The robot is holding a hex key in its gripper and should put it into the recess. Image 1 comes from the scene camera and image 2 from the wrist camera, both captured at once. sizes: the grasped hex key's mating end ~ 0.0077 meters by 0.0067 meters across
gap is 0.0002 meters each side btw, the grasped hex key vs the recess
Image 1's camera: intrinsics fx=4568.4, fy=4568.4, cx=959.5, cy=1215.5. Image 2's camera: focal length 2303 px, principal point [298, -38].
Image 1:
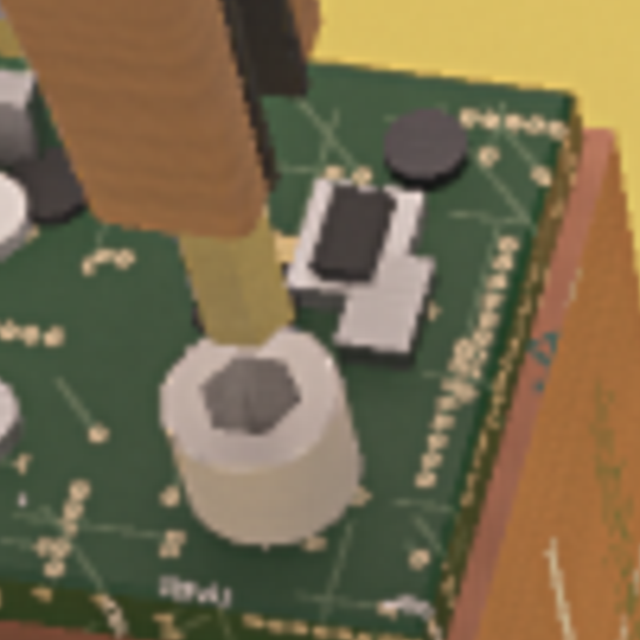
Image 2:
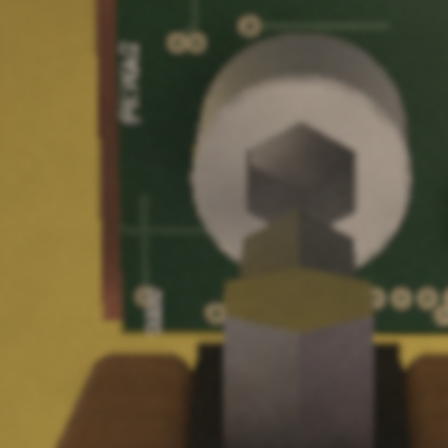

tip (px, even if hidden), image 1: [246, 315]
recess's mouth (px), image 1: [250, 394]
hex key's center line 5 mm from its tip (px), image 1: [234, 273]
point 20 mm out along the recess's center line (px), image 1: [202, 231]
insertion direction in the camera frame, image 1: [0.04, 0.44, 0.90]
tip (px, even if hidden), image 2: [298, 265]
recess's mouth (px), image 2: [301, 181]
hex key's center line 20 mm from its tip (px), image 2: [298, 411]
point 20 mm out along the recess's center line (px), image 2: [296, 304]
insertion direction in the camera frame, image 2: [0.01, -0.25, 0.97]
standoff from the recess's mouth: 10 mm
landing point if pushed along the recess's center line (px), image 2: [300, 205]
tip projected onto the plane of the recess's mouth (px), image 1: [270, 397]
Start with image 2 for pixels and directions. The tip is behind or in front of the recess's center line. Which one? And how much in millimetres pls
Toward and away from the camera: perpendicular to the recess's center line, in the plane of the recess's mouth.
behind, 2 mm
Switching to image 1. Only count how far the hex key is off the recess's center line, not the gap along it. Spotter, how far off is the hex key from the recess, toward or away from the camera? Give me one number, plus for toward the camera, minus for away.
+1 mm
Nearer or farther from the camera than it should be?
nearer
